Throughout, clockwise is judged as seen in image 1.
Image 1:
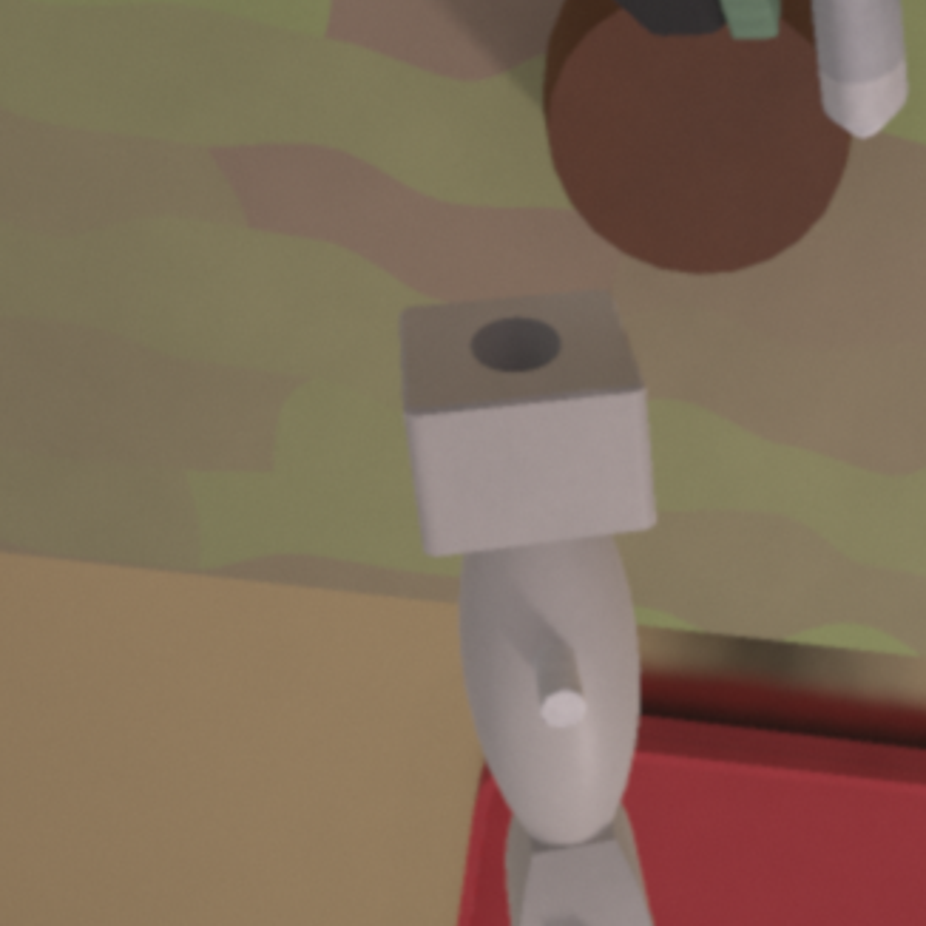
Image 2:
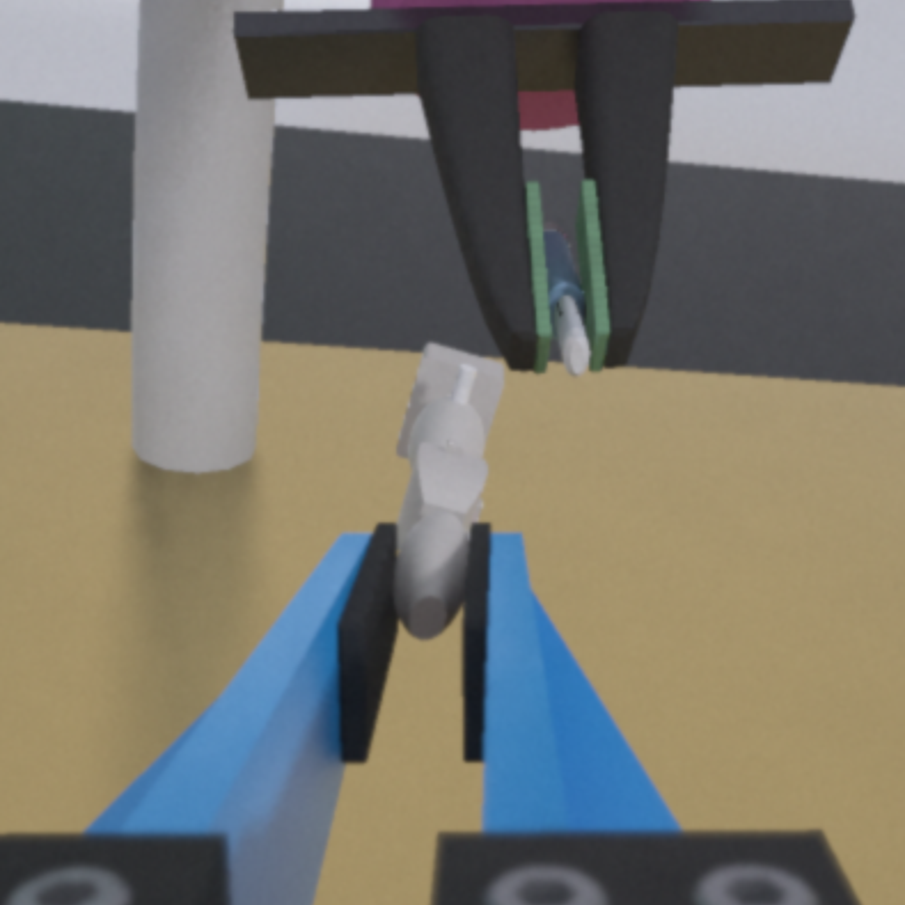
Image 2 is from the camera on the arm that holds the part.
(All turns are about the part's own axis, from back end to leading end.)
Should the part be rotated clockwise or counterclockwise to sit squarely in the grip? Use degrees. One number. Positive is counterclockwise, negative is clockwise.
-17
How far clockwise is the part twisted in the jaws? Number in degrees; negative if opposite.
-17
